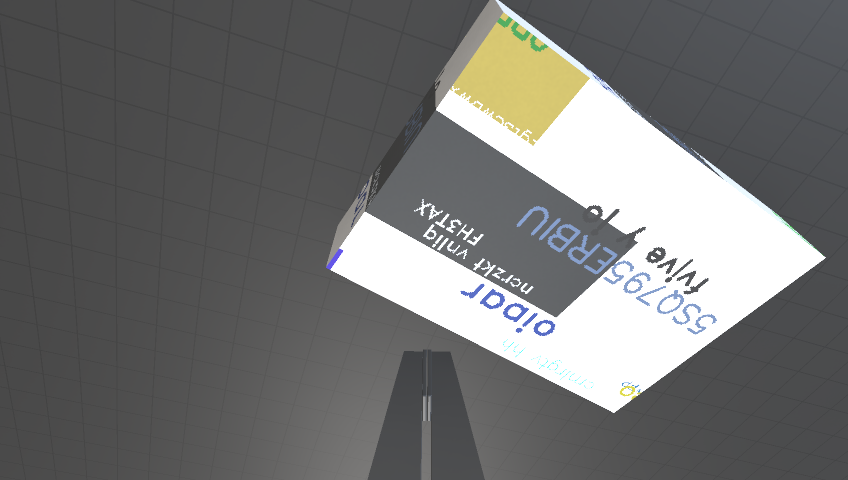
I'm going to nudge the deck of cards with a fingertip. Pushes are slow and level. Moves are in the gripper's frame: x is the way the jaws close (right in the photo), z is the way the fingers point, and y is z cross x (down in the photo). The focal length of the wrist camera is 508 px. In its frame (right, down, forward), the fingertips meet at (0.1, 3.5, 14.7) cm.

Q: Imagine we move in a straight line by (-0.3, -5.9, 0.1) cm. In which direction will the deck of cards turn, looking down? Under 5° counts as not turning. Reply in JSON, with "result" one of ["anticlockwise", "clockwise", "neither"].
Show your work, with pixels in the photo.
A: The push goes from (427, 361) to (414, 177).
In the photo, it goes mostly up.
The center of mass is at (563, 240).
The push's line passes left of the center of mass.
Pushing up, left of the center of mass, turns it clockwise.
Answer: {"result": "clockwise"}

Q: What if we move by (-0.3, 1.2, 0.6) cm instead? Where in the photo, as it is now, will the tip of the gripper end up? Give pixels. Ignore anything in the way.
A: (417, 371)
